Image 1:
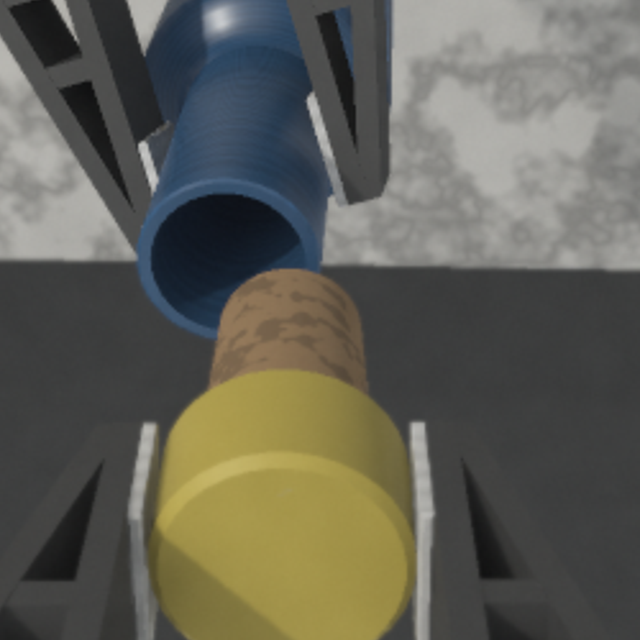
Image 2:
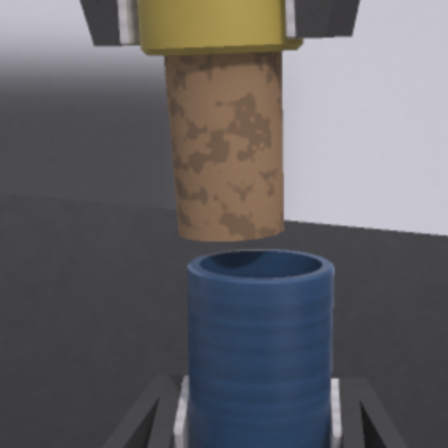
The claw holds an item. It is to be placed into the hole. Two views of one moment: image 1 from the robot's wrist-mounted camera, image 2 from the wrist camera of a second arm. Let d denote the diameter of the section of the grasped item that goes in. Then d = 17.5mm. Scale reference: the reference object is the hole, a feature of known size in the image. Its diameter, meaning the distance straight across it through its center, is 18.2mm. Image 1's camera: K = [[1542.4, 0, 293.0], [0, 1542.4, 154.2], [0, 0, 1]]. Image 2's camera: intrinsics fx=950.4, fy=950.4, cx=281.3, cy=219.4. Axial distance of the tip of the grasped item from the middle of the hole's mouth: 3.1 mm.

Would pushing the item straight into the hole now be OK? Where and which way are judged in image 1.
No. Swing the item's rear end 3° left, pivoting on its leading end. Move the item 8.4 mm left and 5.7 mm towards the camera. Then guide it straight in.
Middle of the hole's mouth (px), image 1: (228, 263)
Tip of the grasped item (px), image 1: (290, 331)
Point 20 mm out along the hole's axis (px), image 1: (208, 356)
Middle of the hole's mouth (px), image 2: (261, 263)
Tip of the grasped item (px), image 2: (231, 230)
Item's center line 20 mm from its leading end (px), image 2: (225, 101)
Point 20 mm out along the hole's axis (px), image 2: (262, 127)
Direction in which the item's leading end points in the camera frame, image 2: [0.04, 0.98, 0.18]
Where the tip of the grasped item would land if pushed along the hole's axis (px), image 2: (231, 250)
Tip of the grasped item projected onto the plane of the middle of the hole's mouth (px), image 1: (292, 317)
